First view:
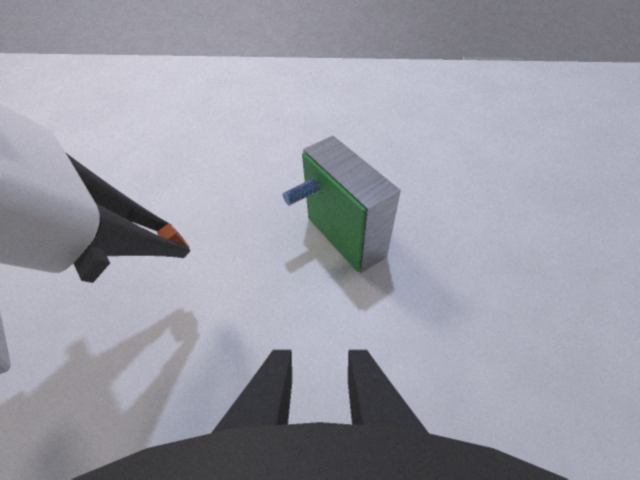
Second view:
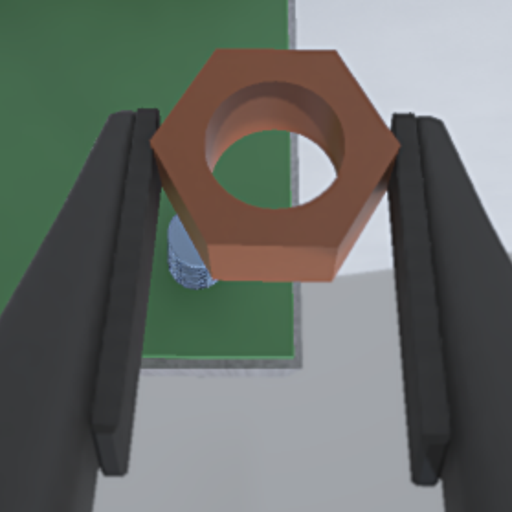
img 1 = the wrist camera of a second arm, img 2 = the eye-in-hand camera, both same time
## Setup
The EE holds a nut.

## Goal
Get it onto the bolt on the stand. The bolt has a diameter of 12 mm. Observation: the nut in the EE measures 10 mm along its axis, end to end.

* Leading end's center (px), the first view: [179, 235]
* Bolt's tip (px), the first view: [286, 199]
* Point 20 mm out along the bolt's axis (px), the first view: [264, 210]
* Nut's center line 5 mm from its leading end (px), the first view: [173, 239]
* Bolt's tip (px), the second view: [200, 235]
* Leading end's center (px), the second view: [273, 187]
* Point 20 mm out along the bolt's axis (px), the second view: [204, 211]
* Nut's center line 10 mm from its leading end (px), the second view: [274, 144]
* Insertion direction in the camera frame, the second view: [-0.06, 0.28, 0.96]
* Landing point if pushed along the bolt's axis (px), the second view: [228, 295]
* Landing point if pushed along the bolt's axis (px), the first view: [281, 186]
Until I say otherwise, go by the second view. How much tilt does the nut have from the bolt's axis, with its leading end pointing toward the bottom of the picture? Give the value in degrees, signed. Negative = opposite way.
+9.4
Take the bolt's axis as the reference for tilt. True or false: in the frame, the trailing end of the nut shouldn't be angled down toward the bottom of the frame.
False
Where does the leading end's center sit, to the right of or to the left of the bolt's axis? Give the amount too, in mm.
Right, 4.9 mm
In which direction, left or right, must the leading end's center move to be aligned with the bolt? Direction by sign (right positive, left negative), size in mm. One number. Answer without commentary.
-4.9
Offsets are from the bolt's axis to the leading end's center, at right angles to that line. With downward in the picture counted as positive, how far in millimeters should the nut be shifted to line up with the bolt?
-10.6 mm
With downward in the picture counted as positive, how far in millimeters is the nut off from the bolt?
+10.6 mm
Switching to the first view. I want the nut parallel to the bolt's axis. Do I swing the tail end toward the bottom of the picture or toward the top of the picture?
Up
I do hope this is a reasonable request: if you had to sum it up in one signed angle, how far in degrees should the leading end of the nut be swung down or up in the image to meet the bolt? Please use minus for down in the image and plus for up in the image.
-10.0°
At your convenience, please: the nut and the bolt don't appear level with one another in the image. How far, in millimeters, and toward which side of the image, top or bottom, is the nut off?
Toward the top, 10.9 mm
